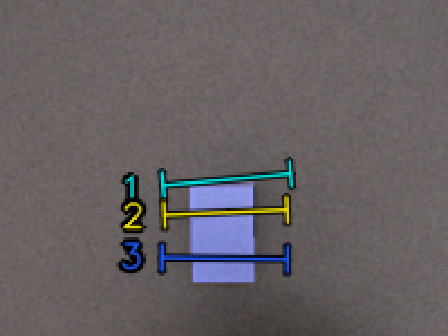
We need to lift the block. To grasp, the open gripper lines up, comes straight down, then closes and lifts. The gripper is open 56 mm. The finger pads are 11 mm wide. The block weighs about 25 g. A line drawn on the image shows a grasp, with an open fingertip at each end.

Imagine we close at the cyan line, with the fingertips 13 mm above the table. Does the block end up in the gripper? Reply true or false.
true
